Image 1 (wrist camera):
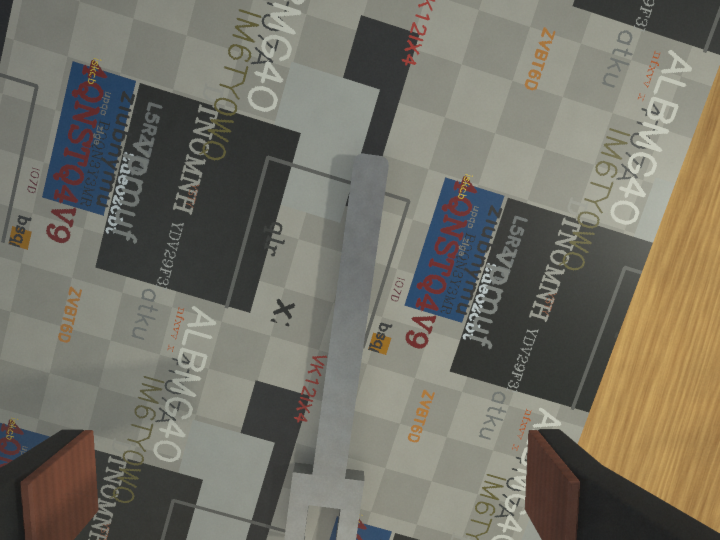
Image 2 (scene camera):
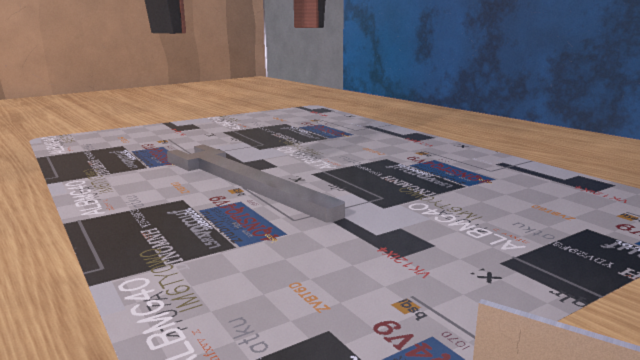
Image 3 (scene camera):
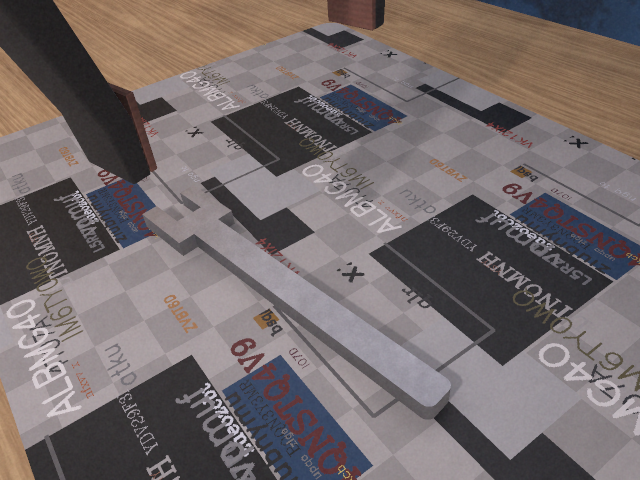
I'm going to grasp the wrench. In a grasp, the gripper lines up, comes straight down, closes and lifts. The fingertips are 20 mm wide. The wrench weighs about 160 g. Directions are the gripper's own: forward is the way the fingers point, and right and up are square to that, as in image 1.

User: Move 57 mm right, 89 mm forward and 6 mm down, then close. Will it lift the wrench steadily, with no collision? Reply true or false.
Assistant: false

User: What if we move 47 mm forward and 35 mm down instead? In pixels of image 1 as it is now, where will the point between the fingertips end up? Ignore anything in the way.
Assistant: (325, 493)

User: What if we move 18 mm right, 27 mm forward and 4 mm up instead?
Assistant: (383, 408)

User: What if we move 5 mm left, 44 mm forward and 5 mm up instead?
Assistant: (309, 384)

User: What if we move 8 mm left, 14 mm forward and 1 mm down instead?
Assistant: (284, 445)
